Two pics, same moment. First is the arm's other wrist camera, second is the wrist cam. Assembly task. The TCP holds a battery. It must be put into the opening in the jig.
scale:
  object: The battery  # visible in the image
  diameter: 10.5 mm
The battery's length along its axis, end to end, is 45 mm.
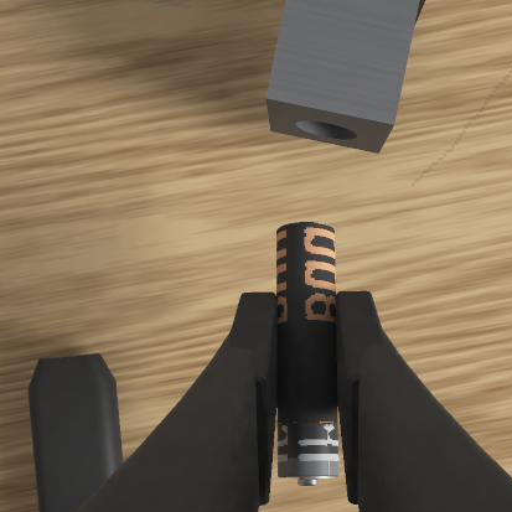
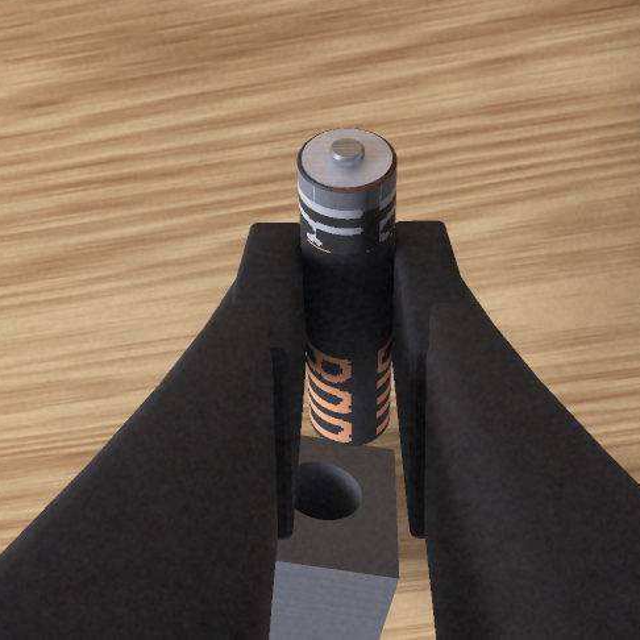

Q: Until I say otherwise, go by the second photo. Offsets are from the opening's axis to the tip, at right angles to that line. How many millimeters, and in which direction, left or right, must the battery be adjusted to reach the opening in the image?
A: 1.1 mm, left

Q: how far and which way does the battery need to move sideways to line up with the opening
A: 1.1 mm left

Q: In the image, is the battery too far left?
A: No

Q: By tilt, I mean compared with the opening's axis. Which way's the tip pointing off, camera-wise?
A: Away from the camera.

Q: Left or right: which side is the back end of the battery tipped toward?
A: Left

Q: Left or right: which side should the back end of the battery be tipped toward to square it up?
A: Right

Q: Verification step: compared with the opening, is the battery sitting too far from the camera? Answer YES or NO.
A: NO

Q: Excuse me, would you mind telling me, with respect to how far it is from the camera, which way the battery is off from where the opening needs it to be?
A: Too near the camera
